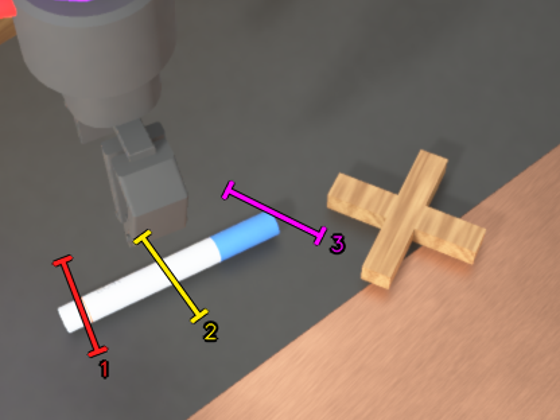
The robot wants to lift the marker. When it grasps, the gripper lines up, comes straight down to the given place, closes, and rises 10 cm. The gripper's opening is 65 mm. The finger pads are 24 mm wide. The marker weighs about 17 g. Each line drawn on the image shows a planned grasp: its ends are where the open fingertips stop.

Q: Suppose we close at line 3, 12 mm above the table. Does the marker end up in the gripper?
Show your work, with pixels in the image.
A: Open fingertips: (228, 190) and (320, 235)
Way in: clear.
The fingers overlap it by 4 mm from their tips.
They meet a corner or a slope.
That's too steep for friction to hold.
Answer: No.
